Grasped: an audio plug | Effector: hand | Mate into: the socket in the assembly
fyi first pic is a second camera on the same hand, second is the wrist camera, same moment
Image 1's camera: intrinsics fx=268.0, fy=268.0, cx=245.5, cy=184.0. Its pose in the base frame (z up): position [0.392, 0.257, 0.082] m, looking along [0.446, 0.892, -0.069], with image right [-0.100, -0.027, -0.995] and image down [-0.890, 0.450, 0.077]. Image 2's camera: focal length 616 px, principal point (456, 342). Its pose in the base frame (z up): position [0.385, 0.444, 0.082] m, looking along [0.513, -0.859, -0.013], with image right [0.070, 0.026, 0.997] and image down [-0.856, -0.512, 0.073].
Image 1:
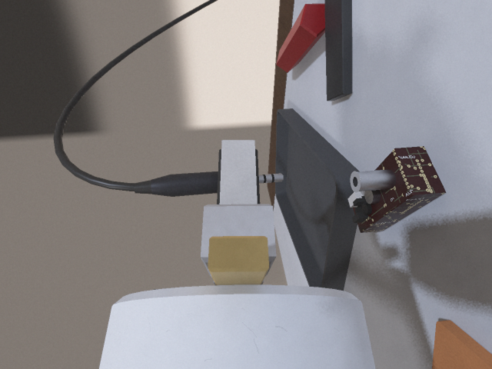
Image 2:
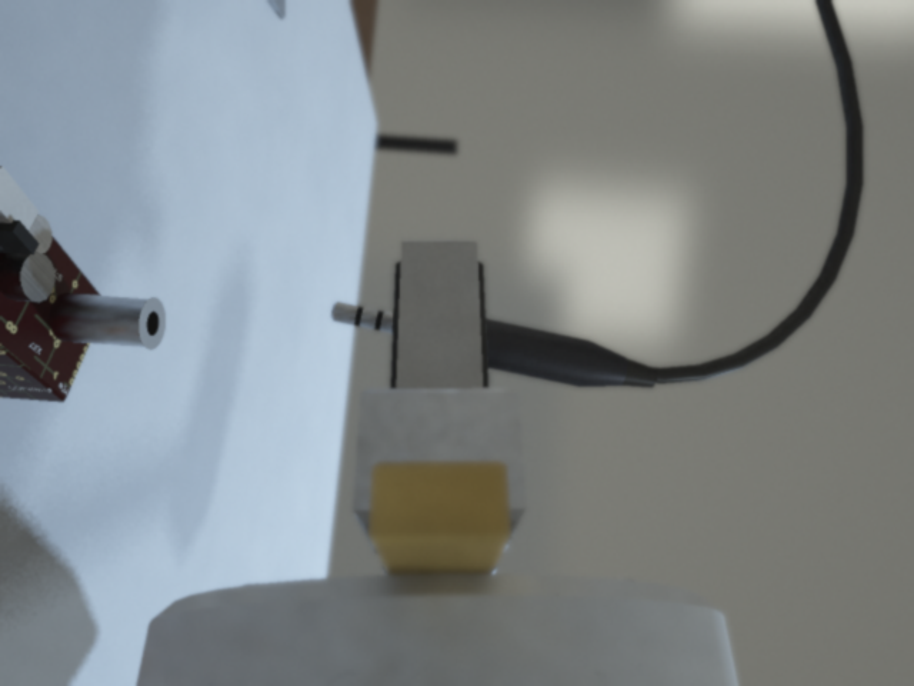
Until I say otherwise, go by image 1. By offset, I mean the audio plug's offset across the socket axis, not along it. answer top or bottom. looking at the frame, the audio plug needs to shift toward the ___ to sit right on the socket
bottom
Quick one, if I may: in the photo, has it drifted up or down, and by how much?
Up, 4 mm
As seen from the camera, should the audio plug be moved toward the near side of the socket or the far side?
near
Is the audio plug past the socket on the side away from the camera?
Yes
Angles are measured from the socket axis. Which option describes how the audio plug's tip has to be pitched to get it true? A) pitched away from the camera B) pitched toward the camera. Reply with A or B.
B
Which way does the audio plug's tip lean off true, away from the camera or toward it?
Away
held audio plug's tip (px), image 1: (282, 177)
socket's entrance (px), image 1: (355, 181)
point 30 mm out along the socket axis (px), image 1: (284, 187)
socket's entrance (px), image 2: (152, 323)
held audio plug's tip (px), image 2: (332, 310)
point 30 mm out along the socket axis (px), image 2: (328, 336)
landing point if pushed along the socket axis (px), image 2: (160, 298)
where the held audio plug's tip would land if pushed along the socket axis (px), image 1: (351, 172)
